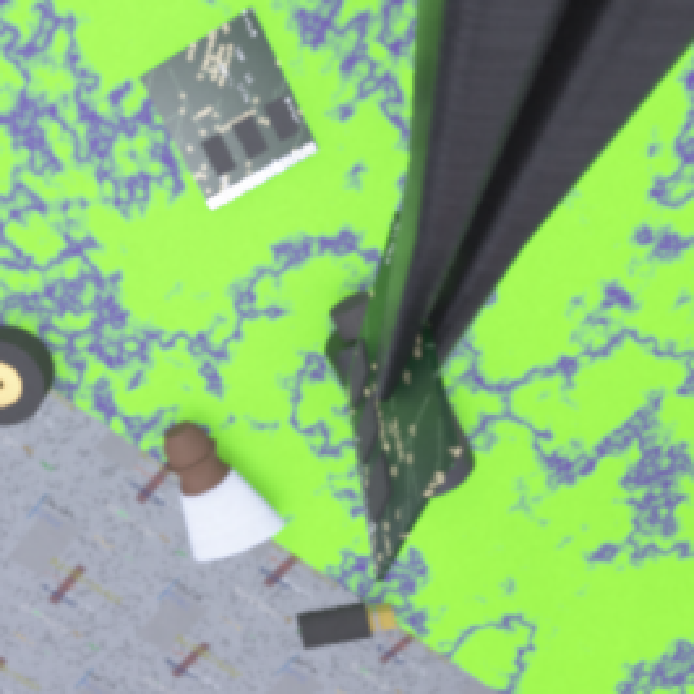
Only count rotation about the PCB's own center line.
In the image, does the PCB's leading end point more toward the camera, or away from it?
away
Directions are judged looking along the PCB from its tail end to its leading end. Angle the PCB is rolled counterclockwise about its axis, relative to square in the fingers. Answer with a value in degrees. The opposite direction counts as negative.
6
